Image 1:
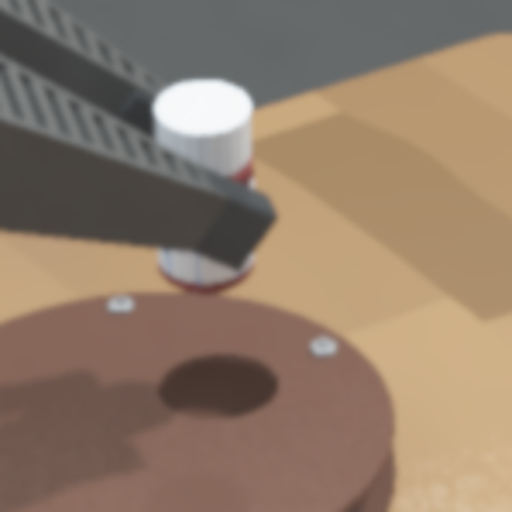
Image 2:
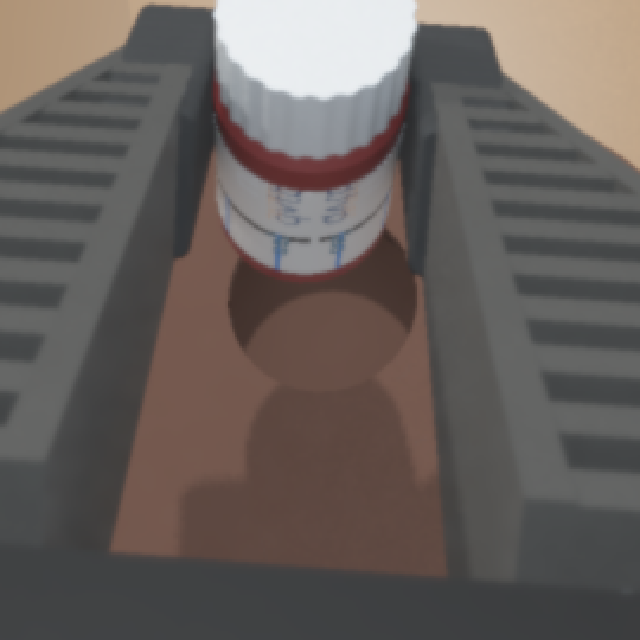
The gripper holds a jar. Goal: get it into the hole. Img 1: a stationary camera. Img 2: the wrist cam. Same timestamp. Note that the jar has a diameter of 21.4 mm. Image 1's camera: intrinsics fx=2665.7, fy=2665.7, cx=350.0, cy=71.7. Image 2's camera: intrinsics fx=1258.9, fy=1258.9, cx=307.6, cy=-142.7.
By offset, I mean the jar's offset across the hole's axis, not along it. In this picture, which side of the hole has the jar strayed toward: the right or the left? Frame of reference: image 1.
It has strayed toward the left.

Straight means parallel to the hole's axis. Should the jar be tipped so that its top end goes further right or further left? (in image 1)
left

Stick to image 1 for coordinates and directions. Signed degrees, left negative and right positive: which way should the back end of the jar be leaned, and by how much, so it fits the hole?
-2°

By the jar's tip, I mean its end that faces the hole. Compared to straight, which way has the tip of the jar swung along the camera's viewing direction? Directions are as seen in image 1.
Away from the camera

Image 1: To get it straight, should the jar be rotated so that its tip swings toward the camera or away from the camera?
Toward the camera

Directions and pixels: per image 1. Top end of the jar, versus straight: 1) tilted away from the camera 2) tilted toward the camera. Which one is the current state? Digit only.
2
